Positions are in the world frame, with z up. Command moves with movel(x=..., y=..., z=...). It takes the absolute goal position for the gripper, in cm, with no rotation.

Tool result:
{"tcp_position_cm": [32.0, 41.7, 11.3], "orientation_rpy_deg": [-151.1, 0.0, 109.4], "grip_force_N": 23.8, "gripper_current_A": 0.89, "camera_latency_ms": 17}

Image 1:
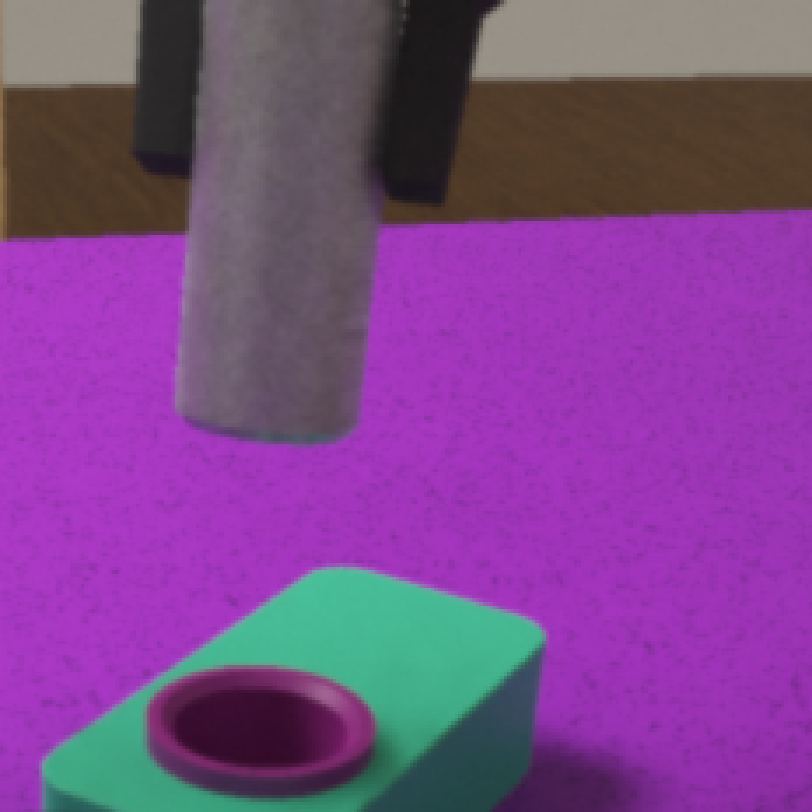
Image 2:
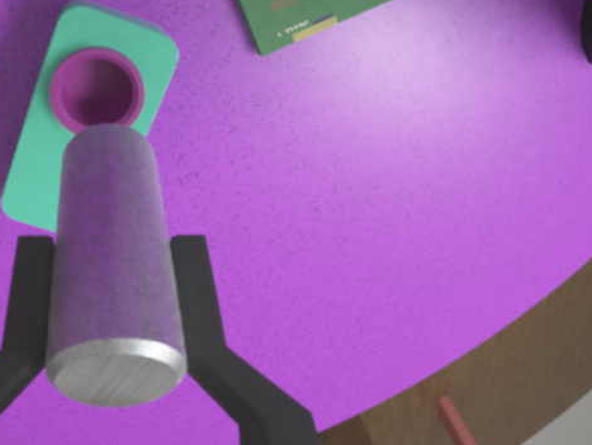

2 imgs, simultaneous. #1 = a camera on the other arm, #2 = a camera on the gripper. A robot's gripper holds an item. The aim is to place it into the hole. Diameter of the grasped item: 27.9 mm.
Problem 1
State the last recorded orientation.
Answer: [-151.1, 0.0, 109.4]
